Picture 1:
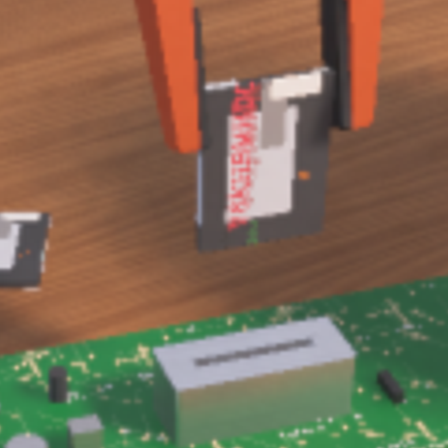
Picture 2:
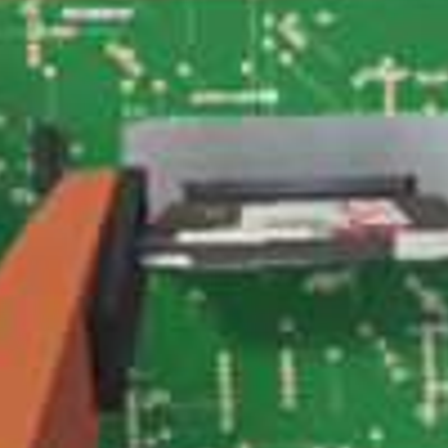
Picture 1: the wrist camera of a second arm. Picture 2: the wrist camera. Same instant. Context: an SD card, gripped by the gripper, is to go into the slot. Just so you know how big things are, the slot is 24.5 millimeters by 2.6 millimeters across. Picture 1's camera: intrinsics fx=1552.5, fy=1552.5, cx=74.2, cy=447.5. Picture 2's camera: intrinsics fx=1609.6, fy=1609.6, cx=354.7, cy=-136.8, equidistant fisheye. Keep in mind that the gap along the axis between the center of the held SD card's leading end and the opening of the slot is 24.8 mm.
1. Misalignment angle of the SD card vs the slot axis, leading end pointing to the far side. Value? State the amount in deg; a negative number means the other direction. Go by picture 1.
0.1

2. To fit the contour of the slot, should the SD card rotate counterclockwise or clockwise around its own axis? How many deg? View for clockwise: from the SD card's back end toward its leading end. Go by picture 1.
0.0 degrees

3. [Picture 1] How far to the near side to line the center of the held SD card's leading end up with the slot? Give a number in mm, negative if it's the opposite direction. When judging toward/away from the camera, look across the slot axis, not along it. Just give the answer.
0.0
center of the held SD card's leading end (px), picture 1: [259, 240]
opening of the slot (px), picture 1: [254, 352]
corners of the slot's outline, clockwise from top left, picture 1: [192, 359], [310, 337], [315, 344], [196, 367]
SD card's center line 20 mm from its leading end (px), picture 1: [264, 141]
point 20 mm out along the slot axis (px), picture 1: [258, 263]
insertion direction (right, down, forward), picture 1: [0.03, 0.79, 0.61]
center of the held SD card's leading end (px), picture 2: [304, 210]
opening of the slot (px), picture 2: [300, 190]
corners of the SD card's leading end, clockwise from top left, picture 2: [169, 202], [439, 194], [439, 217], [170, 225]
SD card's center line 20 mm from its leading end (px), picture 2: [309, 232]
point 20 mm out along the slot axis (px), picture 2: [303, 206]
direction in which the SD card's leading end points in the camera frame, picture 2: [-0.05, 0.13, 0.99]
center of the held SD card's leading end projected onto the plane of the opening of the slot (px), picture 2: [301, 190]
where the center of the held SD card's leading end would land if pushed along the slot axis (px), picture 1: [253, 352]

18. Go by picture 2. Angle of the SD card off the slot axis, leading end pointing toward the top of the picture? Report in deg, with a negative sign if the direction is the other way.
-0.1
